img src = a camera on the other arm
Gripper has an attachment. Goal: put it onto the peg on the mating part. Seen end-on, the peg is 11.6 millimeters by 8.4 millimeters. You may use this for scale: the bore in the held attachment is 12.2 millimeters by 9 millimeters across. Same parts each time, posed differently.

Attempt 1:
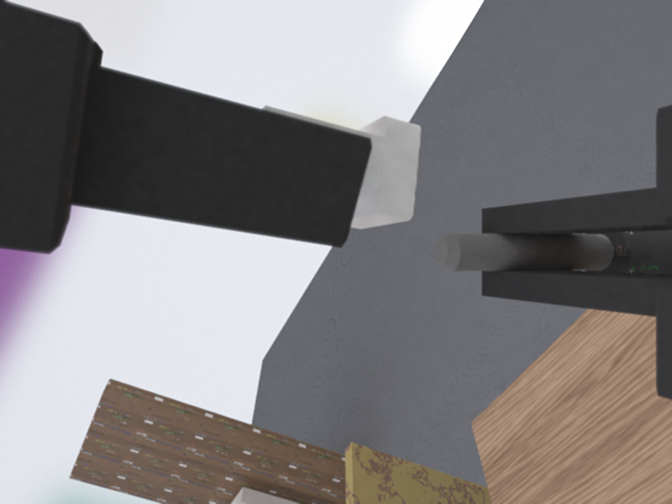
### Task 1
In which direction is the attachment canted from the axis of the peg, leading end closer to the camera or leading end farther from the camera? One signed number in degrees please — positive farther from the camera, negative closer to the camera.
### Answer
12
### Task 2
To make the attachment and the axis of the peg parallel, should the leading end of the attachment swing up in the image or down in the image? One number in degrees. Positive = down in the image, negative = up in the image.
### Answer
-9
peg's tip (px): (440, 252)
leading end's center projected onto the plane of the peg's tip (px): (439, 182)
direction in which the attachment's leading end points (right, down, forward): [0.89, 0.14, 0.42]

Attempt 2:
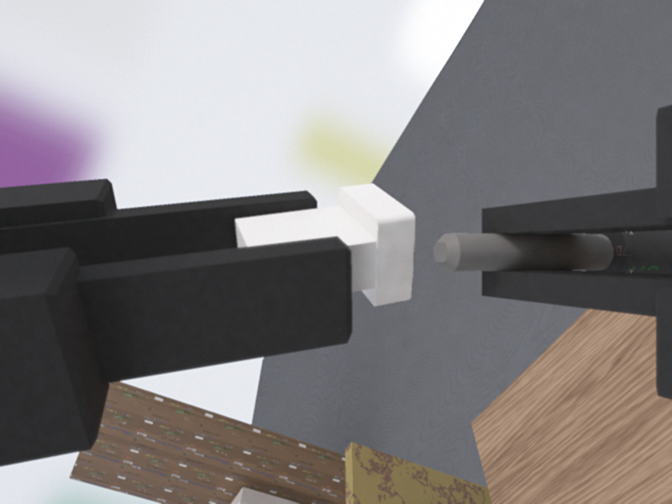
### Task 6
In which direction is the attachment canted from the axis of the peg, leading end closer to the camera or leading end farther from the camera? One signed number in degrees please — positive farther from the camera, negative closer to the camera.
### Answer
5
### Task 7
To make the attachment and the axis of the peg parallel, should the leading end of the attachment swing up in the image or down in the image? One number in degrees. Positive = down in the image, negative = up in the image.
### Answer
8
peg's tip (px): (440, 252)
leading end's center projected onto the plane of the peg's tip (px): (437, 239)
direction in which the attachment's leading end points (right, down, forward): [0.95, -0.15, 0.29]

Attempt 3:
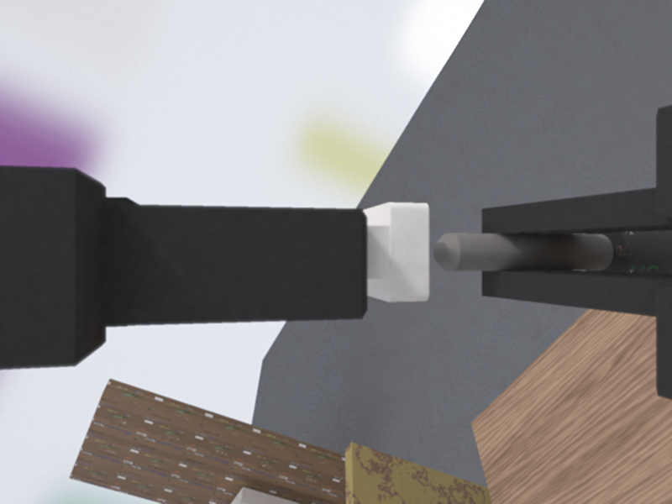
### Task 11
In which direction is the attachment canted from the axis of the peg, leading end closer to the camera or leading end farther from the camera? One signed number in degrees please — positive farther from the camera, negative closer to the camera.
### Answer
0
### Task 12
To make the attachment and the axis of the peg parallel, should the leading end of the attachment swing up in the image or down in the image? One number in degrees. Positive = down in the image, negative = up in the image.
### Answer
0
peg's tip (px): (440, 252)
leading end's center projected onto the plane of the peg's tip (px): (440, 252)
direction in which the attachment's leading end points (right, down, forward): [0.98, 0.00, 0.21]

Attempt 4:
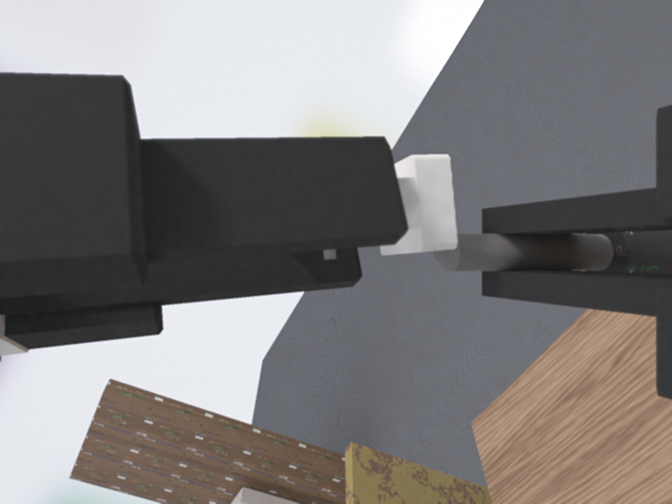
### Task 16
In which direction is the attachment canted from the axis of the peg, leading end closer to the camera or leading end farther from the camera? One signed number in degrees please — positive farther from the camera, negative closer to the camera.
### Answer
4
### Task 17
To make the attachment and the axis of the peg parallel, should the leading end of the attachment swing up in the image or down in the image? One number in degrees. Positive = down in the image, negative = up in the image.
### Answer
4
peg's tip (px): (440, 252)
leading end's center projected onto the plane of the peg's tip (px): (436, 207)
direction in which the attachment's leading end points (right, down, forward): [0.96, -0.07, 0.29]

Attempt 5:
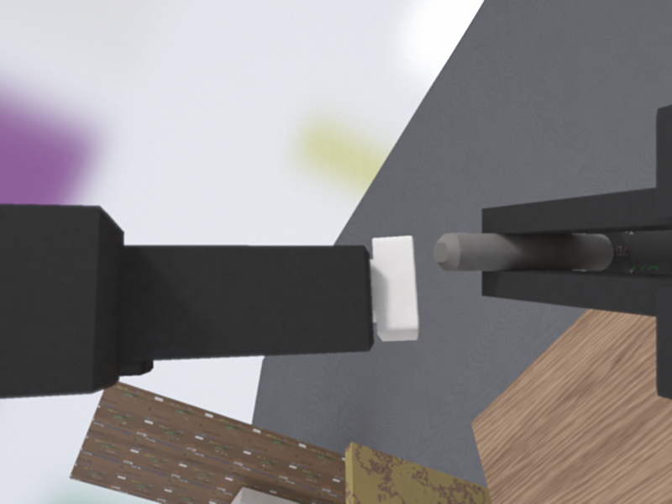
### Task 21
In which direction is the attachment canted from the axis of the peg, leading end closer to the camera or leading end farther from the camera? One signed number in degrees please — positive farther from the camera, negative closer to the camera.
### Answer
-20
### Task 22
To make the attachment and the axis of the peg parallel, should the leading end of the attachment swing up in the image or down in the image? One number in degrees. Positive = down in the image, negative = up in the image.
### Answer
3
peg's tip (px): (440, 252)
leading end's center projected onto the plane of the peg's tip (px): (441, 290)
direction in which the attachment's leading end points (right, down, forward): [0.99, -0.06, -0.13]

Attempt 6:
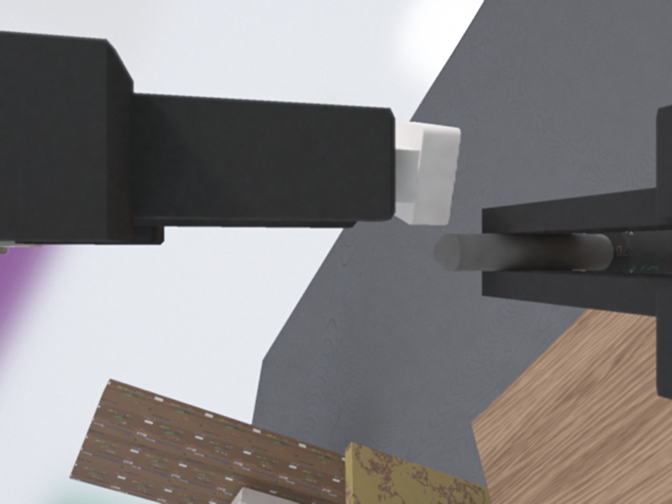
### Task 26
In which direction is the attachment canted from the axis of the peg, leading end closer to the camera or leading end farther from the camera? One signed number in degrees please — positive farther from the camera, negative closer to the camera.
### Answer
3
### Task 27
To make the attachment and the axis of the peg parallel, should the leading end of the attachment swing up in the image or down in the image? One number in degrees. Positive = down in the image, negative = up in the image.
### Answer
0
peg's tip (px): (440, 252)
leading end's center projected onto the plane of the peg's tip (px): (441, 171)
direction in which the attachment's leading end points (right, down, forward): [0.97, 0.00, 0.26]

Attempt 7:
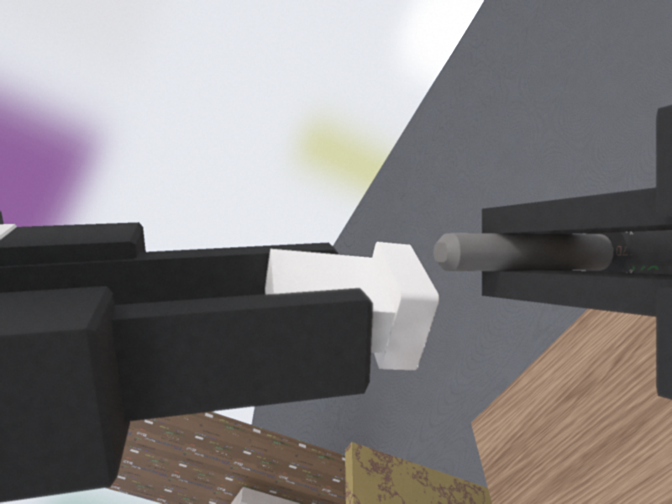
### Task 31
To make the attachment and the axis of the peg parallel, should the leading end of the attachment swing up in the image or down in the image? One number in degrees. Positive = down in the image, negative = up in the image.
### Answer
-5
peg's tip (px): (440, 252)
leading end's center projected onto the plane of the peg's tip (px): (436, 304)
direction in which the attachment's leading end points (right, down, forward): [0.97, 0.09, 0.21]

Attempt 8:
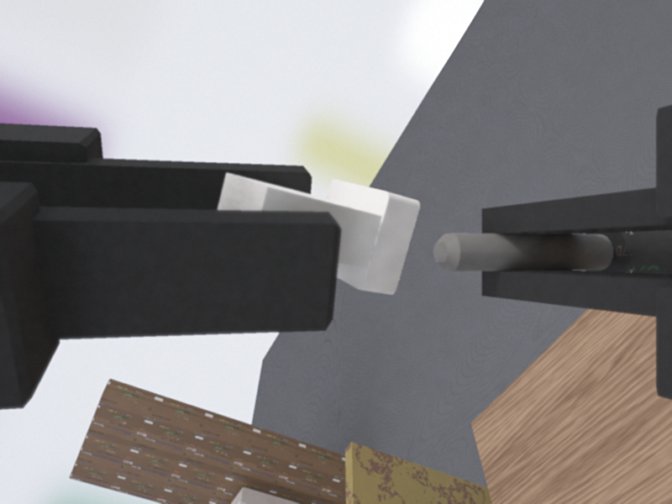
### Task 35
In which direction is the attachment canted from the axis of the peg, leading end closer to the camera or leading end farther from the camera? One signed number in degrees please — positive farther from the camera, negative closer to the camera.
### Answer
20
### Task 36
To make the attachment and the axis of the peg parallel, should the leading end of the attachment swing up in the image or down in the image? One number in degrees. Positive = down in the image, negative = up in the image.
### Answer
-10
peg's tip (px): (440, 252)
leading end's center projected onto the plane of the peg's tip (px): (439, 238)
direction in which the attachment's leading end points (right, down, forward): [0.83, 0.16, 0.53]
